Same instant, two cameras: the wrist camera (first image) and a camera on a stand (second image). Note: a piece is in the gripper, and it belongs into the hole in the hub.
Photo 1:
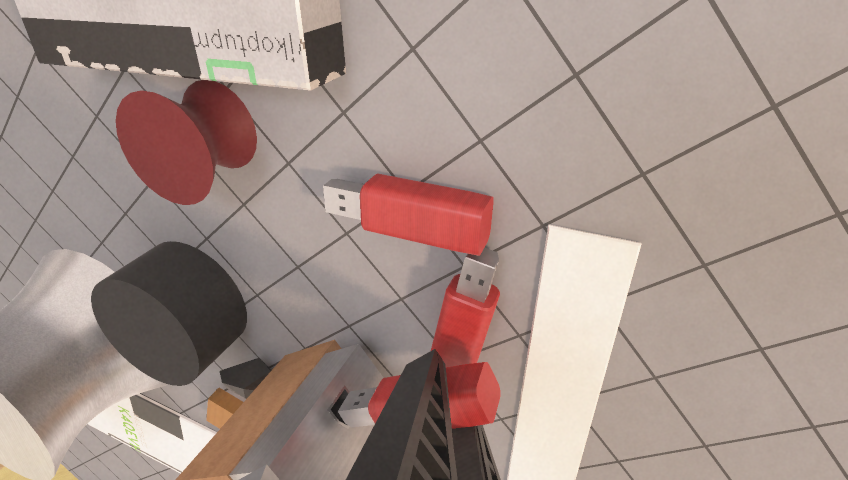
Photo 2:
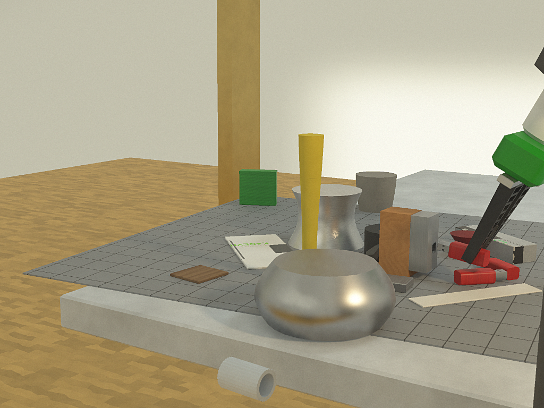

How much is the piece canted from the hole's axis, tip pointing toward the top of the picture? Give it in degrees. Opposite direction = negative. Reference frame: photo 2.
6.9

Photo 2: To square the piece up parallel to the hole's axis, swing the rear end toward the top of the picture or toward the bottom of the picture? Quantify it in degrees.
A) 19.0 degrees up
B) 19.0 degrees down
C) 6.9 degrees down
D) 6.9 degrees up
D

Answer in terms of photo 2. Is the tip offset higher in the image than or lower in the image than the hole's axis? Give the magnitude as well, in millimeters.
Higher, 2.7 mm

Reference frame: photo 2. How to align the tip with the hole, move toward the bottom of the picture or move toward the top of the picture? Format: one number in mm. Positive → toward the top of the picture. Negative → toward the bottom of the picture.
-2.7

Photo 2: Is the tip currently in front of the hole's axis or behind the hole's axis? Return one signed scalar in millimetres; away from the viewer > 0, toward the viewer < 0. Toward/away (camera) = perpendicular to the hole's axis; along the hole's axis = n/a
0.2

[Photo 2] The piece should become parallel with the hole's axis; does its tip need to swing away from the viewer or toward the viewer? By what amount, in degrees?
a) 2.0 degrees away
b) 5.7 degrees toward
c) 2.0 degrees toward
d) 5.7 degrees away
b

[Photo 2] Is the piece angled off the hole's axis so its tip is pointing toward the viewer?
No

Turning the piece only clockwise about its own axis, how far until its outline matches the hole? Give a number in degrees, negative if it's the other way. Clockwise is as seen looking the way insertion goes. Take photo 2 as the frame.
-0.6

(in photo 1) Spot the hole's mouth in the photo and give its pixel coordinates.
x=344, y=408

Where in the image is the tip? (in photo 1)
x=349, y=410

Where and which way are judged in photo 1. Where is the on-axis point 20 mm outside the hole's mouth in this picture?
x=394, y=398

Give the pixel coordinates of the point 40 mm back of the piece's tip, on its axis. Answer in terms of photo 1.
x=474, y=393

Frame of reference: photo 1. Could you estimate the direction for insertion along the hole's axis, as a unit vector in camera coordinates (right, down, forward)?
[-0.77, 0.32, 0.56]

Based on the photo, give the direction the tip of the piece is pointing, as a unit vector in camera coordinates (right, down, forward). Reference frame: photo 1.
[-0.86, 0.26, 0.45]

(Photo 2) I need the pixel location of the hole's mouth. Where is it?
x=433, y=247

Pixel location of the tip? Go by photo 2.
x=439, y=245

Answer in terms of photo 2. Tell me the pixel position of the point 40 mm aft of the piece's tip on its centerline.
x=482, y=257

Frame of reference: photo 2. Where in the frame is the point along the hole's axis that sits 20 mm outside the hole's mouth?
x=456, y=251

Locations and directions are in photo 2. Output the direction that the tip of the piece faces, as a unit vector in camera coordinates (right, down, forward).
[-0.75, -0.22, 0.62]

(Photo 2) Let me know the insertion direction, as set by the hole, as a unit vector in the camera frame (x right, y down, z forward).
[-0.83, -0.11, 0.54]

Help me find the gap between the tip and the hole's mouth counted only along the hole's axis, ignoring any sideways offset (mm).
4.4 mm

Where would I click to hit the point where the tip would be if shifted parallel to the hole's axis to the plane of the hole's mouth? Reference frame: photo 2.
x=434, y=244

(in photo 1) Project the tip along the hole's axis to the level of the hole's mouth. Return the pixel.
x=338, y=412

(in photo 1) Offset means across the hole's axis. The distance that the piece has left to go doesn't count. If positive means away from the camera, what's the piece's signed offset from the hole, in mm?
-2.6 mm

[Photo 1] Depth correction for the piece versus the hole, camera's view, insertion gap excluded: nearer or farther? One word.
farther

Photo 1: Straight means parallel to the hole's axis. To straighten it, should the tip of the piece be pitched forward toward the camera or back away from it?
The tip should be pitched back away from the camera.

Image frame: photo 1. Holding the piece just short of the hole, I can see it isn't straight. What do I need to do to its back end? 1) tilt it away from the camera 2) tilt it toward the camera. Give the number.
2

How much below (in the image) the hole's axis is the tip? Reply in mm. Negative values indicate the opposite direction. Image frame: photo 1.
0.9

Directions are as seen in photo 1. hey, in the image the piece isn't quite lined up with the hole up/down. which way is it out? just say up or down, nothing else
down
